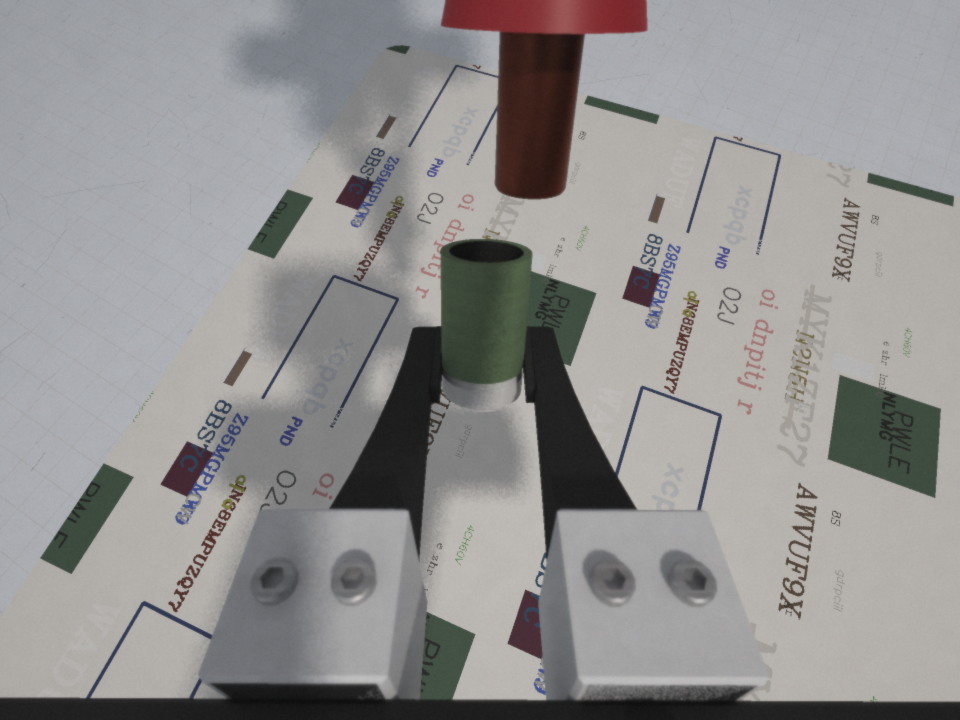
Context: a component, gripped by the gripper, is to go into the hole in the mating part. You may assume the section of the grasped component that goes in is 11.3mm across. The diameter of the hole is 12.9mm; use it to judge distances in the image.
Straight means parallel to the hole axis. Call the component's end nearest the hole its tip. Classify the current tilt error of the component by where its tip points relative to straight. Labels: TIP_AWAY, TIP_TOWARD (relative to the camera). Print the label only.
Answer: TIP_AWAY

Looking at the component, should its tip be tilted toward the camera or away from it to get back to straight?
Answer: toward

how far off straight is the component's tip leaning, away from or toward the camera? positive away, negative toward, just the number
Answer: +8°

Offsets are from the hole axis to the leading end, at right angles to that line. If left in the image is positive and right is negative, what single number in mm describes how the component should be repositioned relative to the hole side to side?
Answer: +6.6 mm

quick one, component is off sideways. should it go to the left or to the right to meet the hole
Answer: to the left

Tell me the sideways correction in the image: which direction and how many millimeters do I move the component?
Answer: Left, 6.6 mm
